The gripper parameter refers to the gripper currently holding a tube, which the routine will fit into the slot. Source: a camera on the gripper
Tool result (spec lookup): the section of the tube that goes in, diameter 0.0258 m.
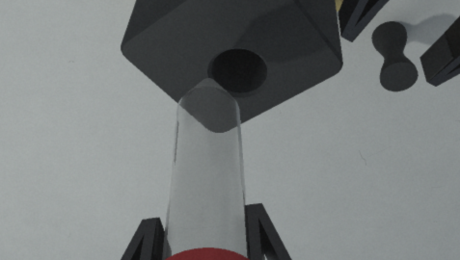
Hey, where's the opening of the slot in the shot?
(239, 73)

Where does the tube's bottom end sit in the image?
(208, 84)

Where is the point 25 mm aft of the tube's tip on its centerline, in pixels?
(208, 116)

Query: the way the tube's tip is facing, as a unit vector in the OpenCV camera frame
[-0.09, -0.63, 0.77]

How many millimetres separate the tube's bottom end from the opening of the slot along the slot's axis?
17 mm

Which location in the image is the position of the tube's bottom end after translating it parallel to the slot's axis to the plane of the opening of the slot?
(211, 60)

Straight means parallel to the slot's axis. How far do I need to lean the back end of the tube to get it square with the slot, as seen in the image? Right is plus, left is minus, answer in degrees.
-4°

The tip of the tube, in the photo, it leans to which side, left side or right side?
left

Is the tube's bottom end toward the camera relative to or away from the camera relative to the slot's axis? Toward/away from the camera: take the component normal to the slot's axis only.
Toward

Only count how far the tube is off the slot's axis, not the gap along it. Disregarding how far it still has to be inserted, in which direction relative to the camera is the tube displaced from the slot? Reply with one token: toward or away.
toward

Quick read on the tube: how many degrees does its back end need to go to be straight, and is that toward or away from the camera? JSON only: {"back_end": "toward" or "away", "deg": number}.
{"back_end": "away", "deg": 10}
